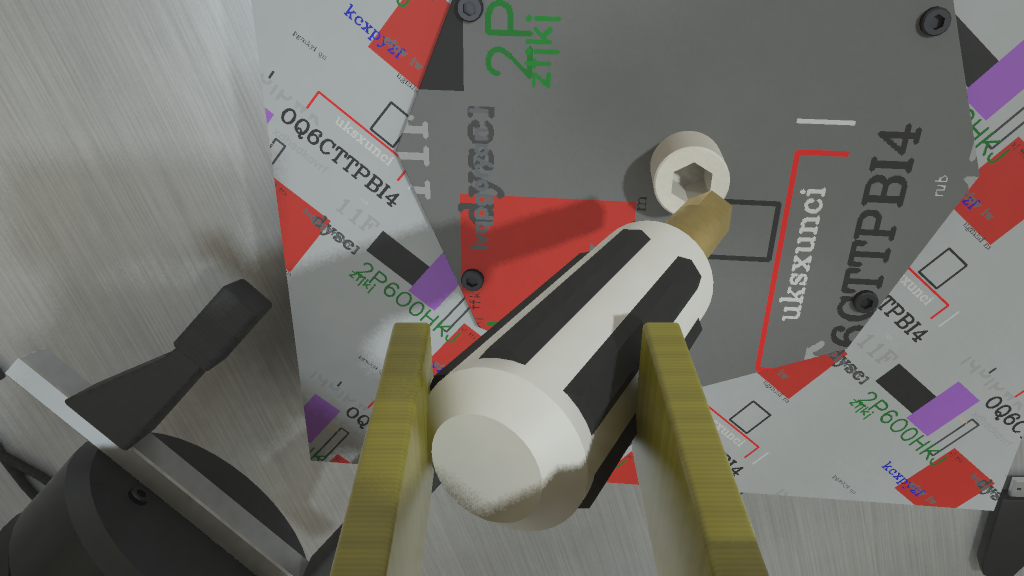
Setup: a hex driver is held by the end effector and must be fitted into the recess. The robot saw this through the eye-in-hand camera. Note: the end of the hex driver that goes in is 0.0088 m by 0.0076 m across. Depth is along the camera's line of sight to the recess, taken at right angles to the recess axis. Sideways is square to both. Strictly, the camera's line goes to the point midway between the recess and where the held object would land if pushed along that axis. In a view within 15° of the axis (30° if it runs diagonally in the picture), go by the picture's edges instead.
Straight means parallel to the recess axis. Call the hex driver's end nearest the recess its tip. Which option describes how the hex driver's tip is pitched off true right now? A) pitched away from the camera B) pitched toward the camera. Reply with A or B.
A
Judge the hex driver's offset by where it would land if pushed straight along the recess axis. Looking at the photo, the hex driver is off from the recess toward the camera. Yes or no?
Yes
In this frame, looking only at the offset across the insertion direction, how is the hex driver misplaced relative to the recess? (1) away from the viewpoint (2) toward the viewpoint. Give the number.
2
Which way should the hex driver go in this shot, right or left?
It should go left.
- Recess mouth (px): (691, 183)
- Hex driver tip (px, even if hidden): (709, 213)
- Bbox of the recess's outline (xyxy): [671, 163, 712, 202]
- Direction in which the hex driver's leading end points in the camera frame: [0.45, -0.35, 0.82]
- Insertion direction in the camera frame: [0.09, -0.46, 0.88]
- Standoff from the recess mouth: 2.59 cm
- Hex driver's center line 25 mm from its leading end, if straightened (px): (731, 277)
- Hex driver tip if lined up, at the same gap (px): (707, 233)
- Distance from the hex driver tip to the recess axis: 0.38 cm
